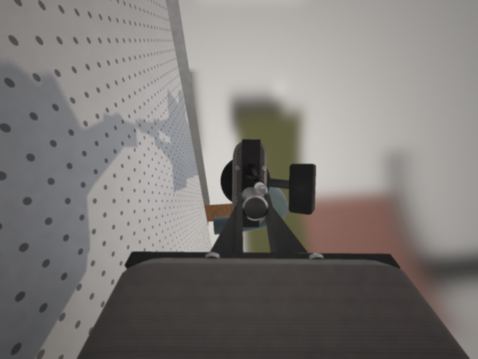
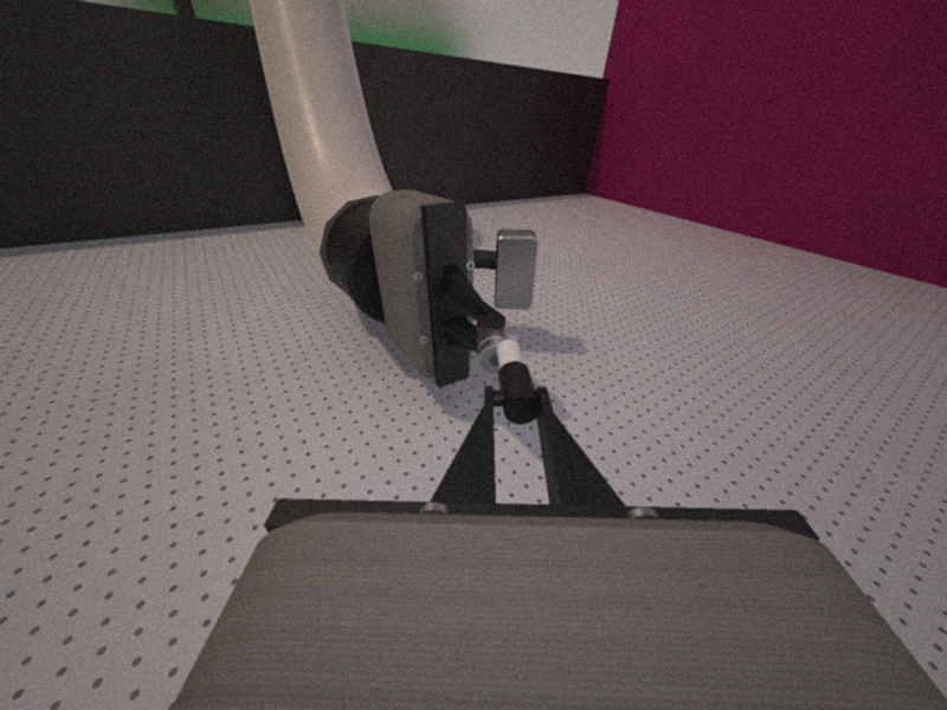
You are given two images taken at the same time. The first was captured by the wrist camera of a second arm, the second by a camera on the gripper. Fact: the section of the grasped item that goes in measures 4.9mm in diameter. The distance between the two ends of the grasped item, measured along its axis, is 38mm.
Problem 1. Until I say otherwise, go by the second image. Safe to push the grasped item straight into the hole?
Not yet. Shift the grasped item 5.1 mm to the left and 7.1 mm away from the viewer. Then slide it straight in.
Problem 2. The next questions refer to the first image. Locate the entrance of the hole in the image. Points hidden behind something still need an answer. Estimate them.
(251, 196)
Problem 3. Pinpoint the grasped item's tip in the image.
(262, 191)
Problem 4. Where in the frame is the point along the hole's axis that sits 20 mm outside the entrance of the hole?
(249, 191)
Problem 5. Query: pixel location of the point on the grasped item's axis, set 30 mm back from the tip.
(257, 185)
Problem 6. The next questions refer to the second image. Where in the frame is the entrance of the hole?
(496, 360)
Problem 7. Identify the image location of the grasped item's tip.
(506, 342)
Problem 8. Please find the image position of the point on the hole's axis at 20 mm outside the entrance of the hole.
(501, 393)
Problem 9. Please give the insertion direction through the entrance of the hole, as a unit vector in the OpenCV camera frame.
[-0.03, -0.53, 0.85]
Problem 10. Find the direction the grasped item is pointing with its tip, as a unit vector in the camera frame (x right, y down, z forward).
[-0.03, -0.53, 0.85]
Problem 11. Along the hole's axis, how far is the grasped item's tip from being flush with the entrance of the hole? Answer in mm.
0.4 mm
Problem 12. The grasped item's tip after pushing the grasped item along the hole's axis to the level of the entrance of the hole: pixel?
(506, 342)
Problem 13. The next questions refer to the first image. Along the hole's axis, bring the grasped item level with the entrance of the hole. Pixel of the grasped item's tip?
(262, 191)
